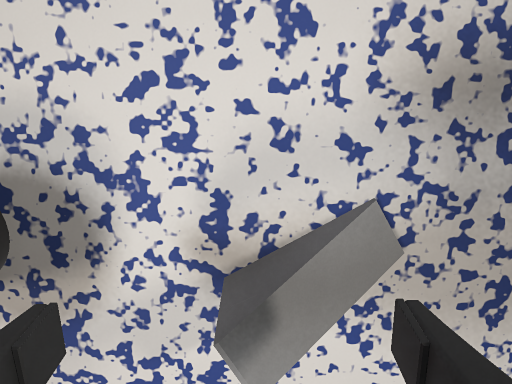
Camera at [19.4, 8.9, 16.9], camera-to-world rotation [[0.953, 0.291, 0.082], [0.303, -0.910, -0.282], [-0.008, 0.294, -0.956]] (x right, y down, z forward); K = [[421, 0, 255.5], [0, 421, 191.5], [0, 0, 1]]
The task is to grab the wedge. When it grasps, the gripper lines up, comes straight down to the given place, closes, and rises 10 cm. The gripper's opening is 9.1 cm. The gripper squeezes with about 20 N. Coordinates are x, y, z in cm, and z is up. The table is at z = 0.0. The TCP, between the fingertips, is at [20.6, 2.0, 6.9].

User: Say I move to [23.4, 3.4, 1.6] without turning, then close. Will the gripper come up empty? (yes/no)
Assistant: yes

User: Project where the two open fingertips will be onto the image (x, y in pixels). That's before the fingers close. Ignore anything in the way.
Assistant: [199, 236] and [432, 233]

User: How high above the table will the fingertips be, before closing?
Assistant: 1.6 cm

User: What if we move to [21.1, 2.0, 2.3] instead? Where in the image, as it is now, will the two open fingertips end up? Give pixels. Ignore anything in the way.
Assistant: [127, 259] and [366, 256]

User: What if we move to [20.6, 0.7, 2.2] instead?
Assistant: [110, 282] and [342, 279]
